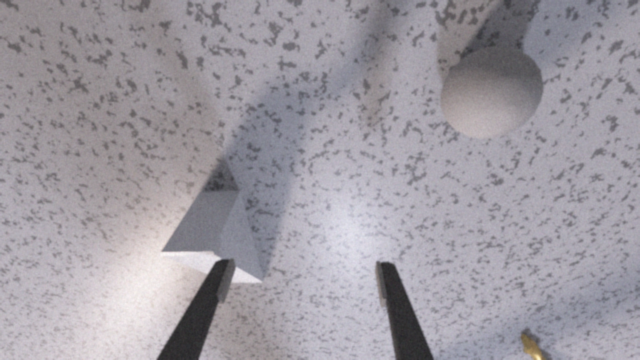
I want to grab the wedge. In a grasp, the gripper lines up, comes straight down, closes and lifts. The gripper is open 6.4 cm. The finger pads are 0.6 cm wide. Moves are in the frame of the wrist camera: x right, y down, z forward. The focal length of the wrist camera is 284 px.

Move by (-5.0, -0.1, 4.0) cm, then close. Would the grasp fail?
No

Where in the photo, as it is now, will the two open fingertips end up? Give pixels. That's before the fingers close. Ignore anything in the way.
(171, 241) and (277, 243)

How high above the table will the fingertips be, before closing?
1.3 cm
